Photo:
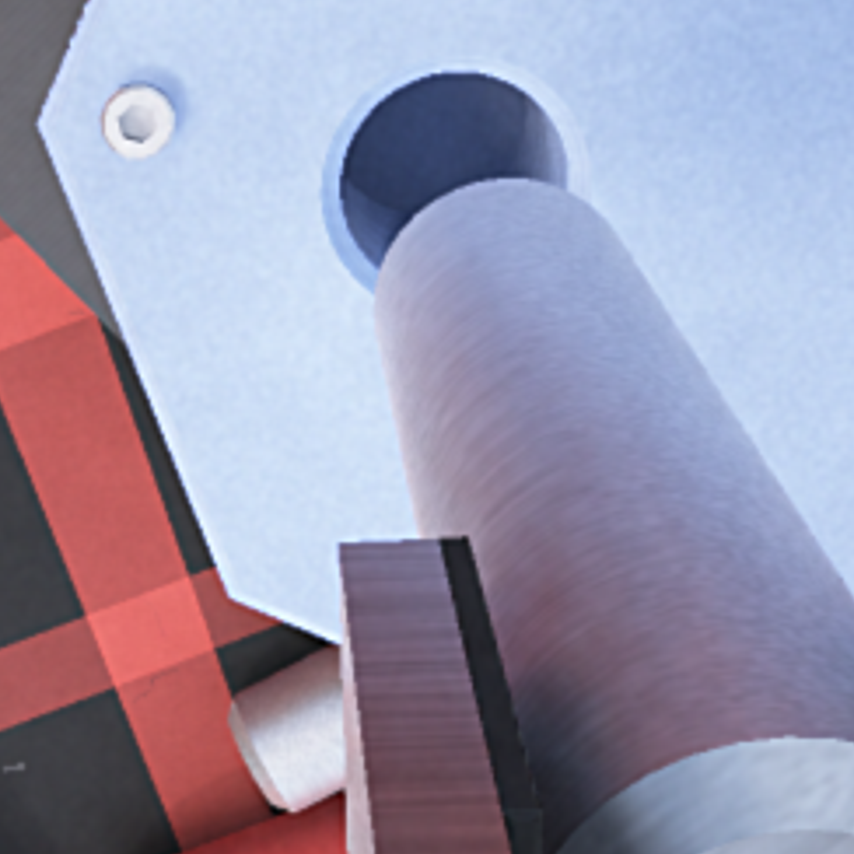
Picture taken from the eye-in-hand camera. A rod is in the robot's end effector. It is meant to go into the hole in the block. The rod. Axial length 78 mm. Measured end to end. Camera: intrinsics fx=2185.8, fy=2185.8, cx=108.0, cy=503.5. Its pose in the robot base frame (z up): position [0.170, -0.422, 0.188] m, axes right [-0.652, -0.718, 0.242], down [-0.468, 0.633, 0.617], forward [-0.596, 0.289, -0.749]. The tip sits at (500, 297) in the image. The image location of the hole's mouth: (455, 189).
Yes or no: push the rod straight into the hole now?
Yes. It's lined up and straight, so push it straight in.
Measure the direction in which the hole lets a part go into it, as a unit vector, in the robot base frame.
[-0.42, 0.00, -0.91]
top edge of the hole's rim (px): (462, 74)
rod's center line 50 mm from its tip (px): (635, 626)
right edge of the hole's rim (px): (571, 191)
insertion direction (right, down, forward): [0.05, -0.37, 0.93]
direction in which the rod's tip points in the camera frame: [0.05, -0.37, 0.93]
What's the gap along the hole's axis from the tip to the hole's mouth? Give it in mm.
Hard to tell from nearly end-on: probably 16 to 34 mm. A side view would settle it.
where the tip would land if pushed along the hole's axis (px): (455, 189)
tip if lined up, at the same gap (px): (500, 297)
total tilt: 0°
